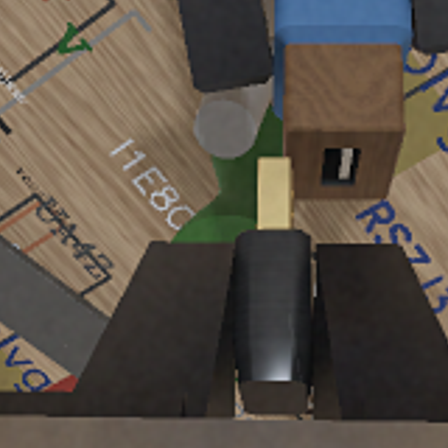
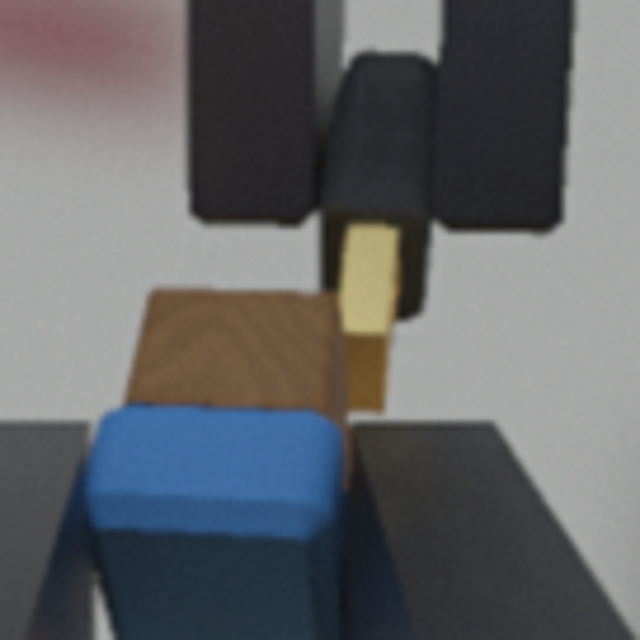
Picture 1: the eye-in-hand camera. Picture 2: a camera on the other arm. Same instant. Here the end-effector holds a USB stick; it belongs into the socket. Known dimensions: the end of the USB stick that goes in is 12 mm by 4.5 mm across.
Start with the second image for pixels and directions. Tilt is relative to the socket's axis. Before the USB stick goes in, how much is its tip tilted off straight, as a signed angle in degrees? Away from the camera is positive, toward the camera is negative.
+6°

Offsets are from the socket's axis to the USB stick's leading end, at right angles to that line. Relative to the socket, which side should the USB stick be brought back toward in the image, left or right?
Left

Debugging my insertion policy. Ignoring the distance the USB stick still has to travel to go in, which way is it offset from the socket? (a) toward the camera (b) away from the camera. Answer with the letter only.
a

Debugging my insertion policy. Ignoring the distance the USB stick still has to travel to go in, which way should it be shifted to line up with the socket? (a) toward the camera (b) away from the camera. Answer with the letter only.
b
